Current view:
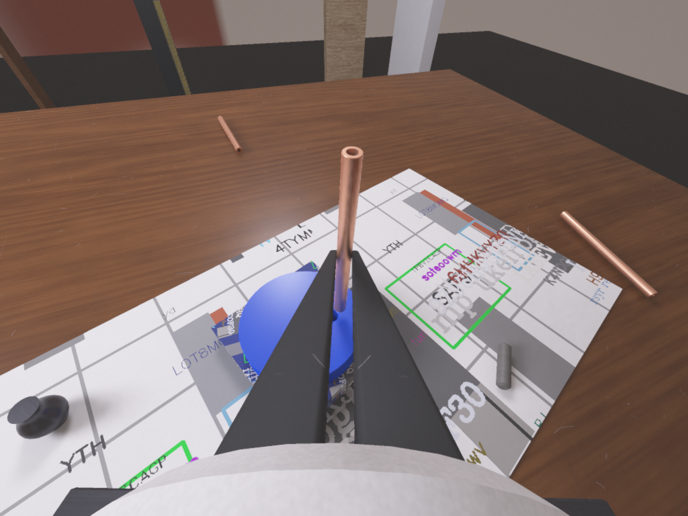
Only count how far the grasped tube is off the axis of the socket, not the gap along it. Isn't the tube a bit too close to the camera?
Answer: No

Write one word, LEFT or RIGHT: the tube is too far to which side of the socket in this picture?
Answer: RIGHT

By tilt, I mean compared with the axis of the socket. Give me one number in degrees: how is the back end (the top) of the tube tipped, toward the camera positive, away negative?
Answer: +3°

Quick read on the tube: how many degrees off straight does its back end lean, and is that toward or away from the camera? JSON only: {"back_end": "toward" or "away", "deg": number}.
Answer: {"back_end": "toward", "deg": 3}
